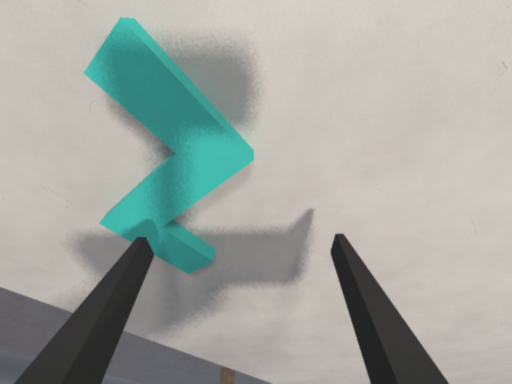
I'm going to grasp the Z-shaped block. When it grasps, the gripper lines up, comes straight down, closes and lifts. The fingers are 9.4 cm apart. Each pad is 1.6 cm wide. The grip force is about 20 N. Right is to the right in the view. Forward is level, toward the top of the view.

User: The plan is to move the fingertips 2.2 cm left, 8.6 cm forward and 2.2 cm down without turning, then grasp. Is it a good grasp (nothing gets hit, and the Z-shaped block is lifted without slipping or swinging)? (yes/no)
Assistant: no

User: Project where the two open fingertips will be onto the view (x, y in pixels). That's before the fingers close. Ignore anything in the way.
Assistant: (43, 42) and (305, 34)

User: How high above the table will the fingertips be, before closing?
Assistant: 0.7 cm

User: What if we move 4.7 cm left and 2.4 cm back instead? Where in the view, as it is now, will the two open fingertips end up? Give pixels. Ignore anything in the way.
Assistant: (81, 272) and (242, 269)

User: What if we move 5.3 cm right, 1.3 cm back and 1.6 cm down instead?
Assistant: (253, 237) and (408, 235)
